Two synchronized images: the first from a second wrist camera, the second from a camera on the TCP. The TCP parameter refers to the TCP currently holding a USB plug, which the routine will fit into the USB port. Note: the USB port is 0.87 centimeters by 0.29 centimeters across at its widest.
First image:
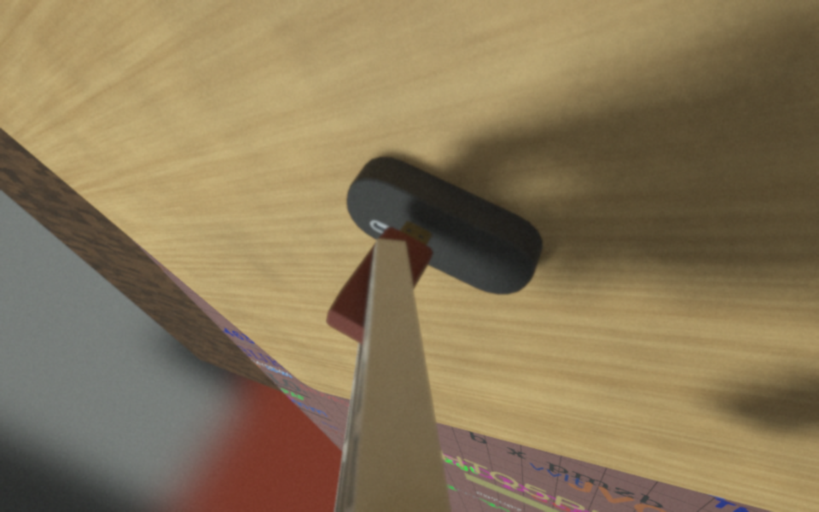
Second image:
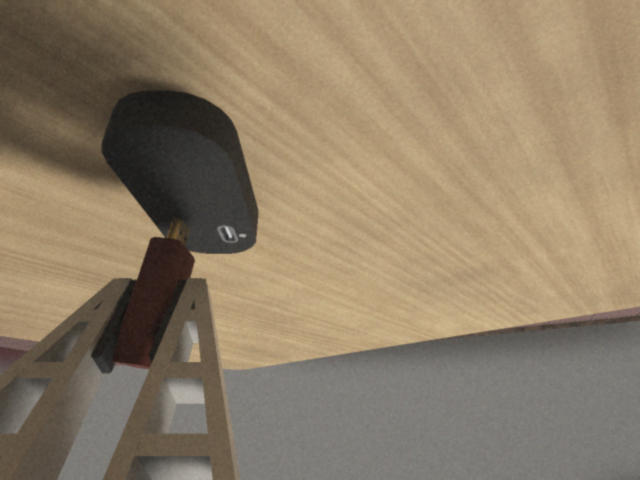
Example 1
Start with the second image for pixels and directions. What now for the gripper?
Swing the USB plug's tail end 5° to the right and 5° nearer to the camera, pivoting on its tip. Move the USB plug 12.5 mm to the right and 5.4 mm further from the camera. Then push it straight in.
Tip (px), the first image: (418, 229)
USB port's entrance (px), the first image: (386, 230)
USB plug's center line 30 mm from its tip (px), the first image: (366, 309)
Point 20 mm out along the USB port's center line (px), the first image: (354, 283)
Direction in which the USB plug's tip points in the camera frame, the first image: [0.42, -0.65, 0.63]
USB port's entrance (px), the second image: (228, 234)
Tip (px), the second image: (181, 224)
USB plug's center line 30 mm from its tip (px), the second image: (147, 338)
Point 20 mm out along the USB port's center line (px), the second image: (219, 301)
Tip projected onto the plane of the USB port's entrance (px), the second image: (182, 218)
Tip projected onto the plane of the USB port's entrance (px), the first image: (421, 224)
